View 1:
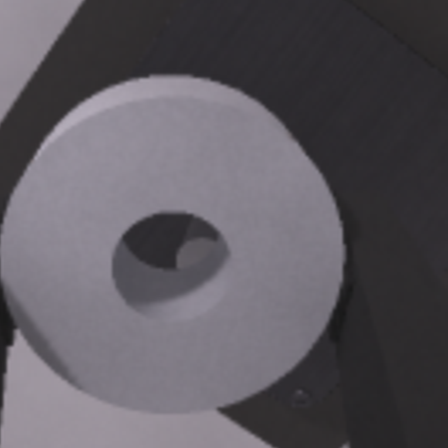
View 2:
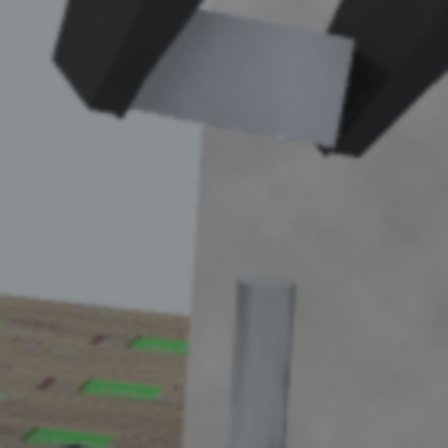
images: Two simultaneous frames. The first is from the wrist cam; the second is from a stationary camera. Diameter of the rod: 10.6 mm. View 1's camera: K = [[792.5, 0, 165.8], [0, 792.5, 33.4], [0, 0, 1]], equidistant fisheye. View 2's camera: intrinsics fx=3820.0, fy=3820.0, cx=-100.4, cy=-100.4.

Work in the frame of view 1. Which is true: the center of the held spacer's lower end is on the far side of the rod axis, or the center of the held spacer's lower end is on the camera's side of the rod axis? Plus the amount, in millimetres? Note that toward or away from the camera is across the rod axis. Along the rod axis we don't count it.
16 mm to the camera's side
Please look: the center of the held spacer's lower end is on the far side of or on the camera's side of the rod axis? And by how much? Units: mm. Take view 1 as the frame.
16 mm to the camera's side
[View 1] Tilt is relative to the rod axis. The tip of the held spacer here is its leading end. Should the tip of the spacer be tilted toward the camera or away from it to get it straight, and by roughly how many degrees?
Toward the camera, 5.4°
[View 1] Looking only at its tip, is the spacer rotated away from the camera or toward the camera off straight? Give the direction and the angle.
Away from the camera, 5.4°
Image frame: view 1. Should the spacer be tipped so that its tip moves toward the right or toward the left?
Its tip should move toward the right.
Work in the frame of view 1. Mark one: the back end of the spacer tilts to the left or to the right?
right
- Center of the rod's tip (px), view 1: [202, 262]
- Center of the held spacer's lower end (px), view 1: [170, 222]
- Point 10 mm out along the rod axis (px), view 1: [195, 283]
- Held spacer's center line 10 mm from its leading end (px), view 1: [171, 243]
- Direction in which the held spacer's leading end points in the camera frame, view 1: [-0.01, -0.09, 1.00]
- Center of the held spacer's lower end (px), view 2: [204, 122]
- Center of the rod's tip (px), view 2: [266, 281]
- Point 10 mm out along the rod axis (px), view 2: [270, 226]
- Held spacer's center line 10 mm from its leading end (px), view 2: [214, 68]
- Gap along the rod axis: 26 mm
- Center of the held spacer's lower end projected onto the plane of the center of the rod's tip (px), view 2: [195, 262]
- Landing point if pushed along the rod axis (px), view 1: [193, 175]
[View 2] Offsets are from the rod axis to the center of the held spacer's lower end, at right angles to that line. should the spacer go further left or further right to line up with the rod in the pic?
further right
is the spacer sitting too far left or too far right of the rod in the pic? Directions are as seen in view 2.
too far left
